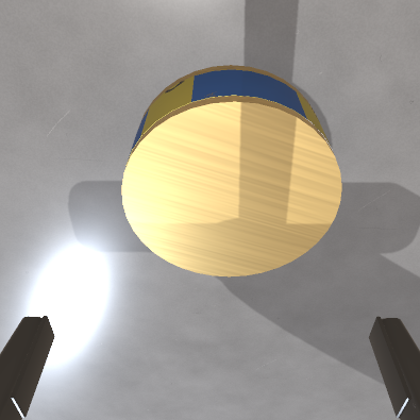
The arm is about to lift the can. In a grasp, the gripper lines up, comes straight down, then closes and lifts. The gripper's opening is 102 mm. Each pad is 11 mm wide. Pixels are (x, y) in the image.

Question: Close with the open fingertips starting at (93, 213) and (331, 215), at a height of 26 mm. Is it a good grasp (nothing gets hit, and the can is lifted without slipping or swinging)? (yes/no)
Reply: yes
